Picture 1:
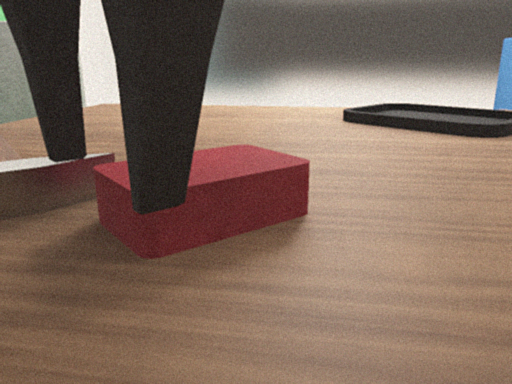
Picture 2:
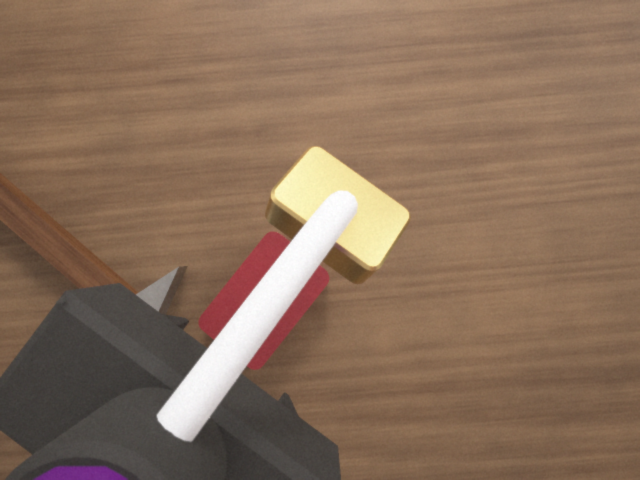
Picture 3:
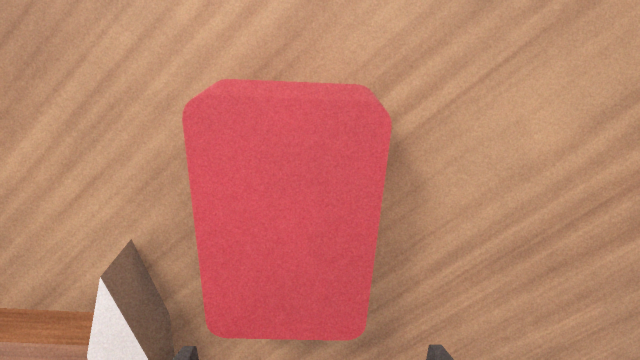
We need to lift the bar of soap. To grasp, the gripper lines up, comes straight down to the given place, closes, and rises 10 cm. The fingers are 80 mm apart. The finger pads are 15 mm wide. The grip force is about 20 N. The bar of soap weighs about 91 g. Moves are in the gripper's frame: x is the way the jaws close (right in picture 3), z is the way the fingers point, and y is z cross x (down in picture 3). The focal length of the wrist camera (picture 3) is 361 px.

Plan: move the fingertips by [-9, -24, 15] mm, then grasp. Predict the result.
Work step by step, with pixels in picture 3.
Open fingertips: [176, 275] and [398, 275]
Their height above the table: 13 mm
Way in: clear.
The fingers overlap it by 12 mm from their tips.
Width at the pads: 54 mm
Once gripped, the pads press on it head-on.
Weight: about 91 g
Center of mass: [289, 217], 24 mm horizontally from the middle of where it's gripped
The pads can hold that.
Answer: It's held firmly, and lifts cleanly.
